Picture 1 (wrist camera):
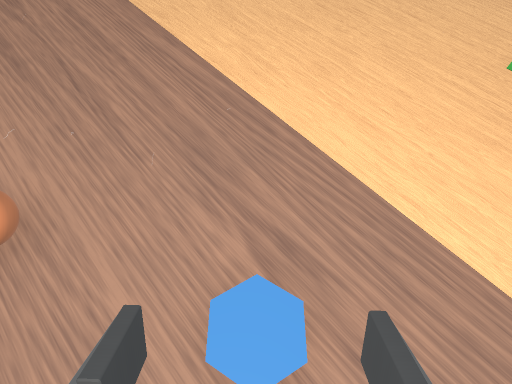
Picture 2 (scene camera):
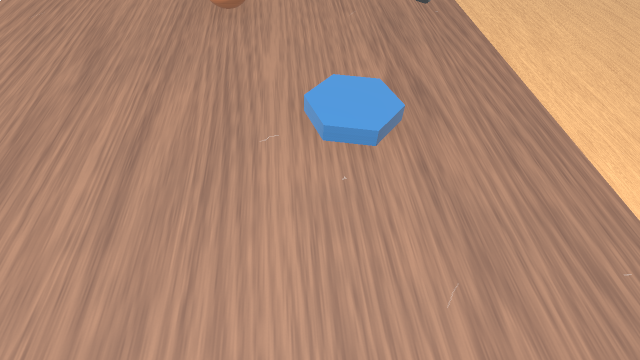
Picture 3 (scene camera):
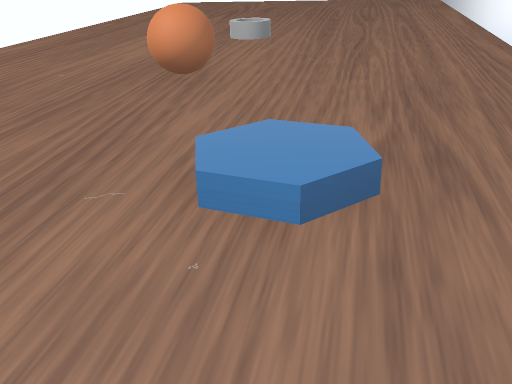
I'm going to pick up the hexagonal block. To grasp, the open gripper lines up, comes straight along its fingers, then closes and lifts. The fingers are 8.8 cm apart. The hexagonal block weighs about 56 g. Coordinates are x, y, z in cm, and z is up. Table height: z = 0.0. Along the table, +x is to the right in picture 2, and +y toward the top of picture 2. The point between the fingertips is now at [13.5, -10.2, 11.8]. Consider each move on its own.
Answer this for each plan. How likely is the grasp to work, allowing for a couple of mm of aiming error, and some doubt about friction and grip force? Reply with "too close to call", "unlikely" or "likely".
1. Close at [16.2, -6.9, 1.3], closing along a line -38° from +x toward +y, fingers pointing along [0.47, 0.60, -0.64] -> likely
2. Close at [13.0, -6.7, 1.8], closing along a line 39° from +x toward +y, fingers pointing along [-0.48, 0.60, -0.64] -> too close to call
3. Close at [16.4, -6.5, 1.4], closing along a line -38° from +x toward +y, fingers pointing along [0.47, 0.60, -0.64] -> likely
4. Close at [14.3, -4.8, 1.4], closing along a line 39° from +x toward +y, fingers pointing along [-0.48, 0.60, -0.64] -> unlikely
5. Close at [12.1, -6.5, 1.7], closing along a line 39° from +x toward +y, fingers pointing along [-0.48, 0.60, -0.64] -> unlikely
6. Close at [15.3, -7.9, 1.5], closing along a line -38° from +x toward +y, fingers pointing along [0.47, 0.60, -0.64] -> likely
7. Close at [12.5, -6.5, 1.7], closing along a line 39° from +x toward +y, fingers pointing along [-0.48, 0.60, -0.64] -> unlikely
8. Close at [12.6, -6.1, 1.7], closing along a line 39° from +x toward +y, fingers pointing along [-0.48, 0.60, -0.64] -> unlikely
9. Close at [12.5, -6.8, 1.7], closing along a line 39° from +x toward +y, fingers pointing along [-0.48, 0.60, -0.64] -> unlikely
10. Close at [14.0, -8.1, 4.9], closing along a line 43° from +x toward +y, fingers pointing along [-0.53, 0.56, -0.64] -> unlikely
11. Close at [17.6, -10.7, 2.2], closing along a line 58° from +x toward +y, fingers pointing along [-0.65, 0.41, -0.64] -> unlikely
